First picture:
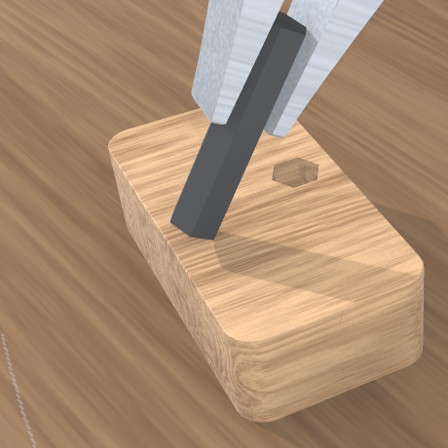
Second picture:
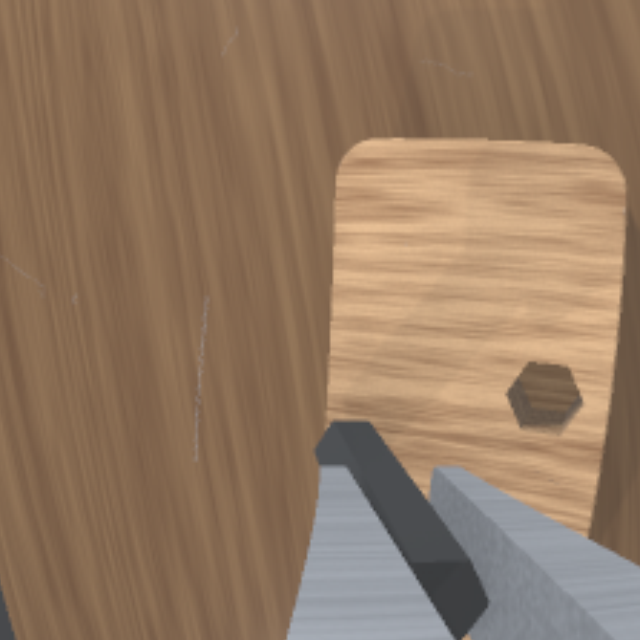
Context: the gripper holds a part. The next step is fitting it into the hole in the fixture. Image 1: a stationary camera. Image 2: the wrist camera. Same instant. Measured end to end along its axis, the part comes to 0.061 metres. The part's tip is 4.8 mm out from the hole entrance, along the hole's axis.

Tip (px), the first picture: (193, 225)
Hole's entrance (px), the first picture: (295, 172)
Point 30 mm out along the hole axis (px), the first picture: (287, 82)
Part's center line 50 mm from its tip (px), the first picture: (265, 60)
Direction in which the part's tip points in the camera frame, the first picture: [-0.44, 0.78, 0.45]
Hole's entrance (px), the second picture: (544, 398)
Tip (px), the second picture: (349, 450)
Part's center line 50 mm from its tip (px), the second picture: (412, 565)
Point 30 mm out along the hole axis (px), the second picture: (529, 435)
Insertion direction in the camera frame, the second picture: [0.48, -0.19, 0.86]
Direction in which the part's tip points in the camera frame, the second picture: [-0.03, -0.25, 0.97]
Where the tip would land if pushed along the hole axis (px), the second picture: (356, 444)
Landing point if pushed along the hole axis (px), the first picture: (196, 239)

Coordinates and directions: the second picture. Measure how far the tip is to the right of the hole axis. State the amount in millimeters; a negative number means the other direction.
-37.5

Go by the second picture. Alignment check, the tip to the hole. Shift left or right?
Right

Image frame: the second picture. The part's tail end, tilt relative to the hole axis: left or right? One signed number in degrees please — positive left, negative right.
-30

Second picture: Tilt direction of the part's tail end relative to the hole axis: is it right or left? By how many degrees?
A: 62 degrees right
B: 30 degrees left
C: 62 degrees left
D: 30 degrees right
D

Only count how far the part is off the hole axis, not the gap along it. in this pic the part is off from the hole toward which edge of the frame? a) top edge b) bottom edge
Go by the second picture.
b

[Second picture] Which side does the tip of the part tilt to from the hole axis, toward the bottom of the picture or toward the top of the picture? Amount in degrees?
Up, 2 degrees

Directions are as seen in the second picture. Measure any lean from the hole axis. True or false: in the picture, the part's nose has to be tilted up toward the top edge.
False

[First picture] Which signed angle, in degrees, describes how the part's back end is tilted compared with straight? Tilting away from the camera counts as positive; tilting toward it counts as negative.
+9°

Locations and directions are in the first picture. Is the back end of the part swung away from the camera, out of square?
Yes
